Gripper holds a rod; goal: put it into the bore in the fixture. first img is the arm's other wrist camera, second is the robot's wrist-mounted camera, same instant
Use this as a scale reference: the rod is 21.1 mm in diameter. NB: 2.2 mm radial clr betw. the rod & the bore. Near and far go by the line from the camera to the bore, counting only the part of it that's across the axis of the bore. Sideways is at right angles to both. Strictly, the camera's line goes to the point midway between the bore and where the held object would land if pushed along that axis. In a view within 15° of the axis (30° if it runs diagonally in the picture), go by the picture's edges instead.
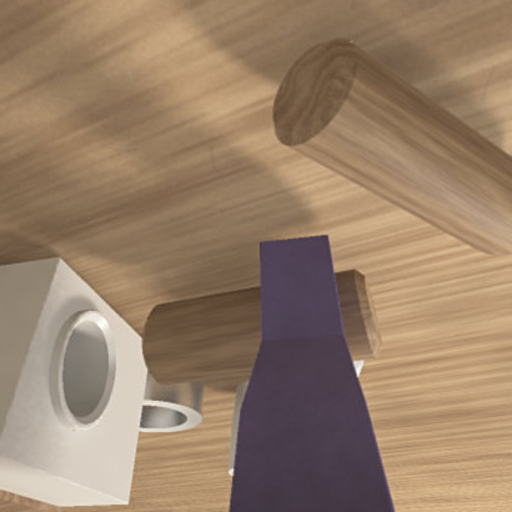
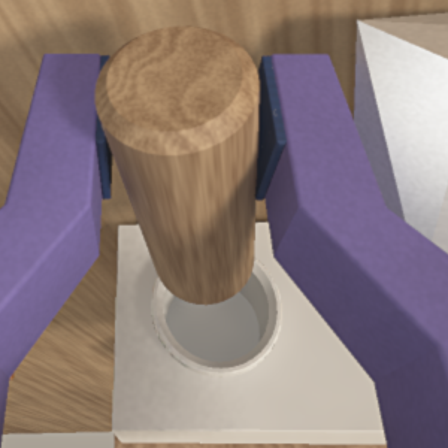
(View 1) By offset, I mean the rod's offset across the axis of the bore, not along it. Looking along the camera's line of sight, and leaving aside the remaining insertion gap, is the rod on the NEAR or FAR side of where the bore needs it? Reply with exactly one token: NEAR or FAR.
NEAR

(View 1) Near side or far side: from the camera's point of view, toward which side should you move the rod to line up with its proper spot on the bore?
Far side

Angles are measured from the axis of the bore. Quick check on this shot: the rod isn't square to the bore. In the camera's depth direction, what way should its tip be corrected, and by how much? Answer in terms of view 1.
Toward the camera, 5.0°

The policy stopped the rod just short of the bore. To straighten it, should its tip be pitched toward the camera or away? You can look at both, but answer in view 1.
Its tip should be pitched toward the camera.

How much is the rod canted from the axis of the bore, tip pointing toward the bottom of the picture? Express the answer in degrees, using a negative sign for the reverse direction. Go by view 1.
2.1

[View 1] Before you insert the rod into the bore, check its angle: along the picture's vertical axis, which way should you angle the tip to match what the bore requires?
Up

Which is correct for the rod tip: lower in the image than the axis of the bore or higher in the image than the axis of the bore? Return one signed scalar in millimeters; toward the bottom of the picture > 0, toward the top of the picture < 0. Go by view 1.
-4

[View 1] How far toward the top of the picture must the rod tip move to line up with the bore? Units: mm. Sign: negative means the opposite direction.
-4
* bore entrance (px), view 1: [92, 366]
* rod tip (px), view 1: [157, 344]
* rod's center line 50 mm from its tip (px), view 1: [331, 317]
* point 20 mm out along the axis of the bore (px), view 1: [155, 359]
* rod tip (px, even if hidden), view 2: [203, 257]
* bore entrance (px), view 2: [215, 302]
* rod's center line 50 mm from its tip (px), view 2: [181, 123]
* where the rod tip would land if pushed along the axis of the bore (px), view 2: [200, 290]
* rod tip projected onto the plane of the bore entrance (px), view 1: [88, 351]

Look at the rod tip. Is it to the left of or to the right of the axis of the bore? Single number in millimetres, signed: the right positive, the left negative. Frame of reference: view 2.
-4
